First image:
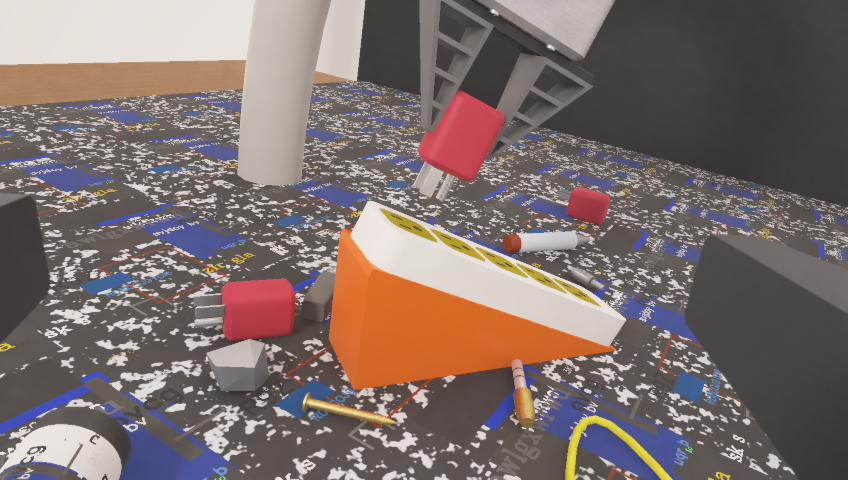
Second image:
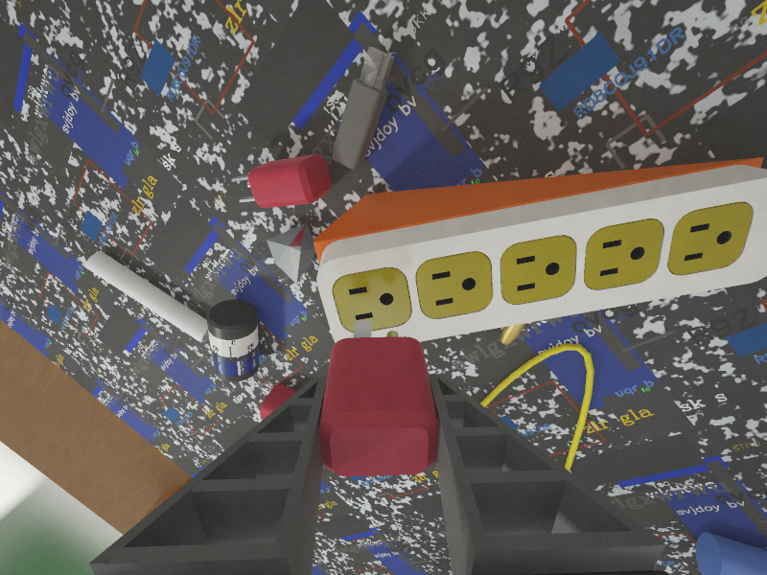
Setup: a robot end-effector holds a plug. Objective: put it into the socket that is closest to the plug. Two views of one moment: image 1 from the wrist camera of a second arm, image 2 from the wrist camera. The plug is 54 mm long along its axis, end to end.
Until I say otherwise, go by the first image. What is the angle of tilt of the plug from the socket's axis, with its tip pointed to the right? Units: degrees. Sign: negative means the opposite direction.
2
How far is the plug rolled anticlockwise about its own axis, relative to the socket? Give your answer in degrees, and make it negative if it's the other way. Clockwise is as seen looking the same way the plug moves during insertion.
-10
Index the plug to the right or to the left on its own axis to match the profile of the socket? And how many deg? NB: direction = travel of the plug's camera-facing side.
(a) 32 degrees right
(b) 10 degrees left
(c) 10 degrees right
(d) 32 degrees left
c
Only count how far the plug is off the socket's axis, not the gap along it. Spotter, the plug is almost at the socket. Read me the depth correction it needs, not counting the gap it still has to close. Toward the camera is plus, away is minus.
-3 mm
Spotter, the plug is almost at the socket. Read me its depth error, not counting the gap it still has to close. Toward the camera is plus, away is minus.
+3 mm
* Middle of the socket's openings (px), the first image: (408, 225)
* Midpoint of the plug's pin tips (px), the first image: (429, 195)
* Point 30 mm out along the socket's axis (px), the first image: (435, 175)
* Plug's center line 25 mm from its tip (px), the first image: (451, 152)
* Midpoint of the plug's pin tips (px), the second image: (377, 335)
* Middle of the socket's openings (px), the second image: (372, 301)
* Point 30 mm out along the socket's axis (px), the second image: (375, 343)
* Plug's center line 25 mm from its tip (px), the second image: (378, 378)
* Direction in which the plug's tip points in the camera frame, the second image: [-0.03, -0.45, 0.89]
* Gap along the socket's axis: 20 mm
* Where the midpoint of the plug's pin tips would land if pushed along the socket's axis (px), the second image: (375, 309)
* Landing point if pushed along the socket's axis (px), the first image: (412, 228)
